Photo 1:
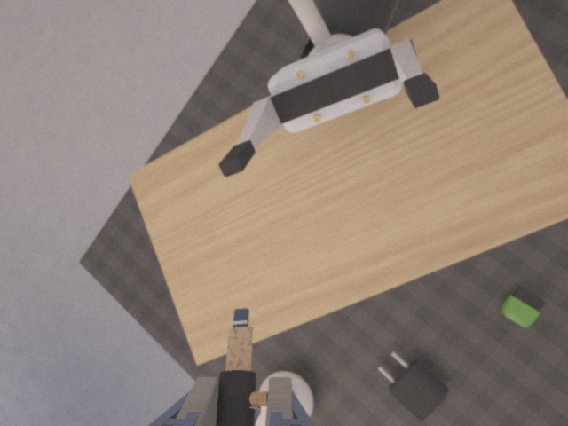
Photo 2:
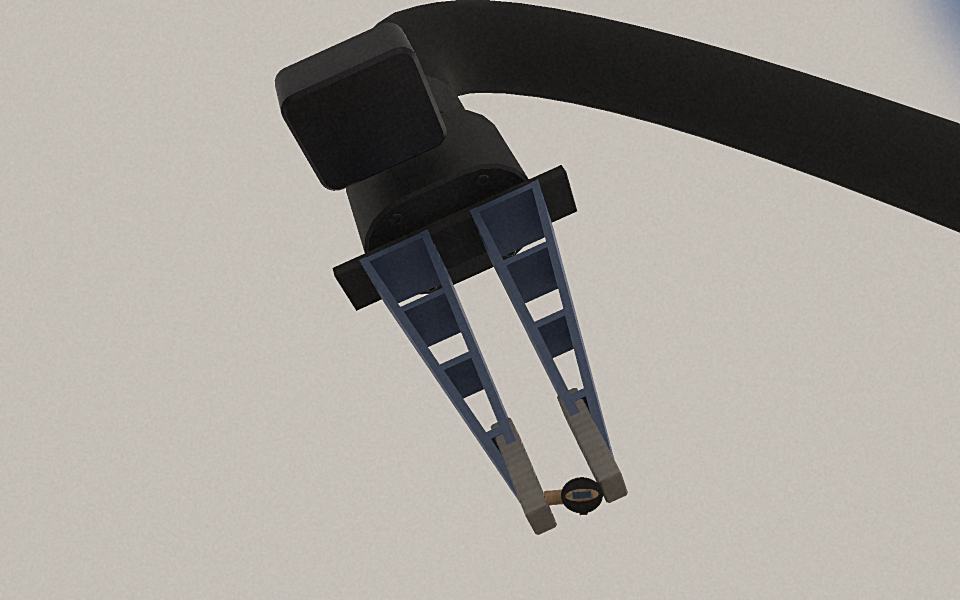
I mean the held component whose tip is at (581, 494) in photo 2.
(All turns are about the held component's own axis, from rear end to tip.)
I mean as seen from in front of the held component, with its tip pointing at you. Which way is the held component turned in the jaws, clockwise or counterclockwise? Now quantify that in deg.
clockwise, 19.0°
